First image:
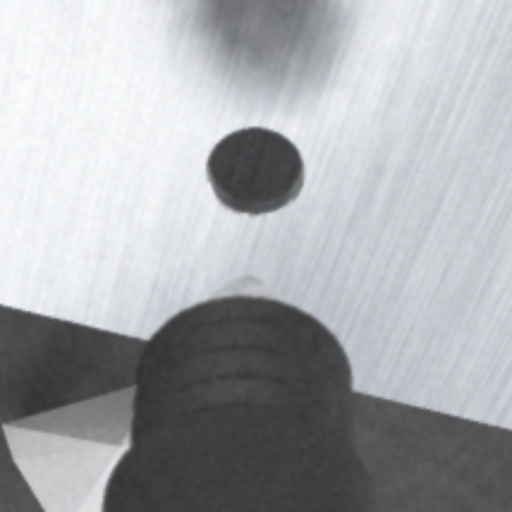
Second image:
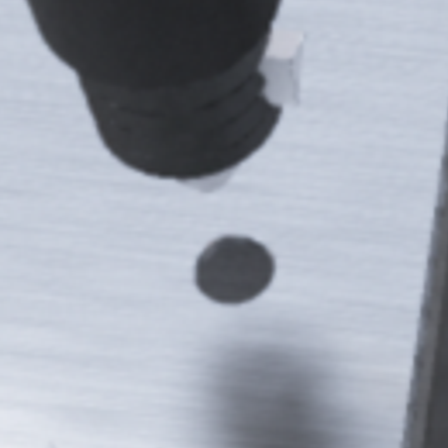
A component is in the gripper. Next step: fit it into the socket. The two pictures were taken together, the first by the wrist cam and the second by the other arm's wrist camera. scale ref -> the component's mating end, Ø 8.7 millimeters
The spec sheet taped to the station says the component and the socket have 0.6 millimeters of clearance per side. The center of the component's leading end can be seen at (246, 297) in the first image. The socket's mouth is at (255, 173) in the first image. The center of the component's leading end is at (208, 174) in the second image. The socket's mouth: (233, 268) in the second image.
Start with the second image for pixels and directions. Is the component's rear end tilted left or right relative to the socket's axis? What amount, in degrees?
0 degrees
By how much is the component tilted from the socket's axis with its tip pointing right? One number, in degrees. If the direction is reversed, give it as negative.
0
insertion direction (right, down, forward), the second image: [-0.01, 0.52, 0.86]
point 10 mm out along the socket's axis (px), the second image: (222, 225)
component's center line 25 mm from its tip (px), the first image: (242, 476)
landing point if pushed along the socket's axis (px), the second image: (233, 272)
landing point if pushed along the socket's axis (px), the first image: (249, 173)
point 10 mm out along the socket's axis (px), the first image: (254, 228)
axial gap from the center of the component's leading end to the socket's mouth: 21 mm
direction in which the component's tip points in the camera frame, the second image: [-0.01, 0.51, 0.86]
